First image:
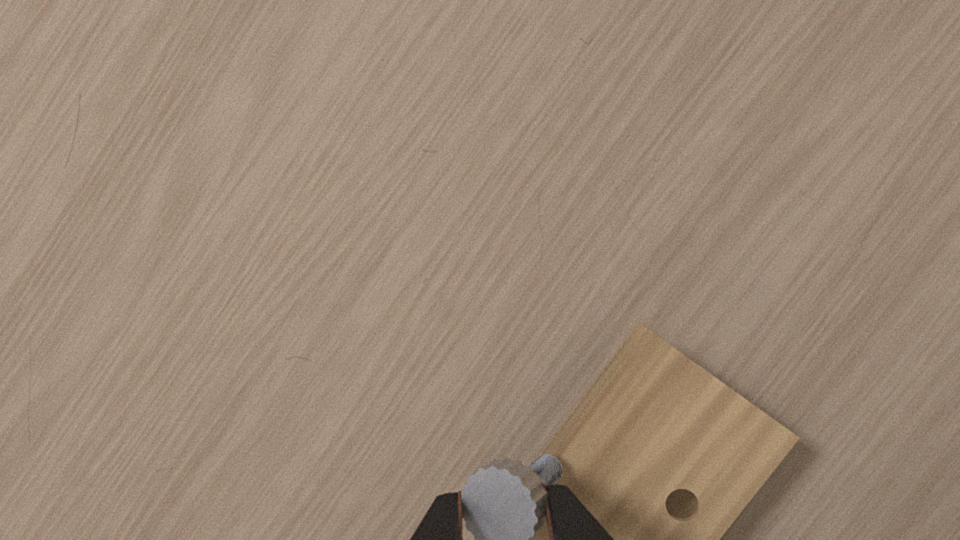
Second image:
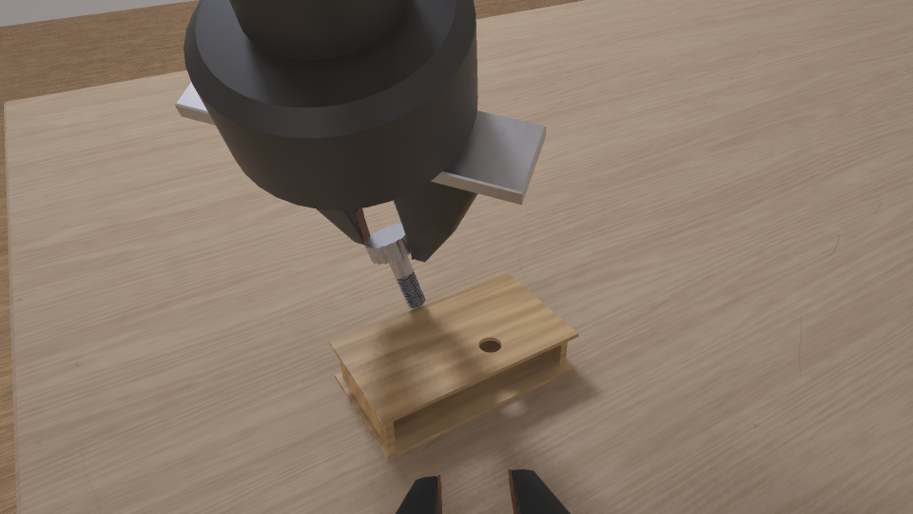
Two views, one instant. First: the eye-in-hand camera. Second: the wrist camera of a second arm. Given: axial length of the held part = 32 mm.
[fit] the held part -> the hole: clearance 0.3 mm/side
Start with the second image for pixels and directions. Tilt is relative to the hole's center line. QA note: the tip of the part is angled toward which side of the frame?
Right
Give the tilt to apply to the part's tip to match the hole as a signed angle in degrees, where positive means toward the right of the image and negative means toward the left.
-18.3°
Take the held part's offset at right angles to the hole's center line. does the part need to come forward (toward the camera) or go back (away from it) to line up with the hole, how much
forward, 23 mm
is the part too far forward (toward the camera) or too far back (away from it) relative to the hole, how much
too far back, 23 mm
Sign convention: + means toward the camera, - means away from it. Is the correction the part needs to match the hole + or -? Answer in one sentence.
The correction is +.
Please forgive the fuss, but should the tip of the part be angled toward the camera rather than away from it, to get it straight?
No
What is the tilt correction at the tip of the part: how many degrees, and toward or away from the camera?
8.4° away from the camera
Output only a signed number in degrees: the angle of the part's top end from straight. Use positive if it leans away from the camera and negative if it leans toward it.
8.4
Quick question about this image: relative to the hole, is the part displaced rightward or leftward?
It's displaced leftward.
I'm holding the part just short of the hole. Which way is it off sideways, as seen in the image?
Left.
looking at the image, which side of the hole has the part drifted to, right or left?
left
